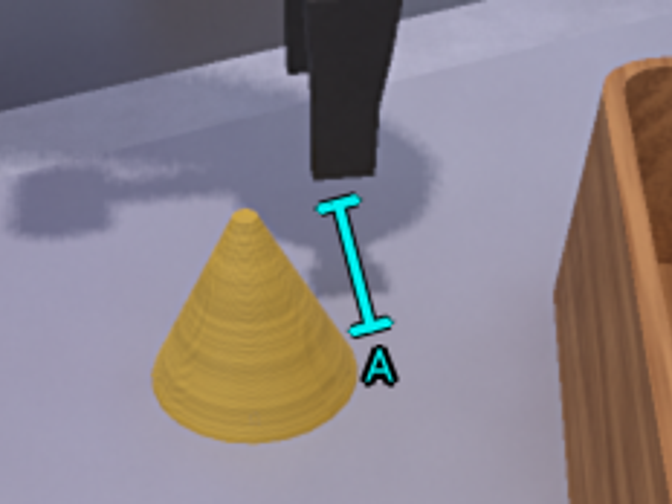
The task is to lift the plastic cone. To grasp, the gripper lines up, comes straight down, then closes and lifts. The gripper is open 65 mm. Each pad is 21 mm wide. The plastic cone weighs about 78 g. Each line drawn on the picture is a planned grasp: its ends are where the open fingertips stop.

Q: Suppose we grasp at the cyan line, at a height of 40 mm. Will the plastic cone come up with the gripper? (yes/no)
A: no
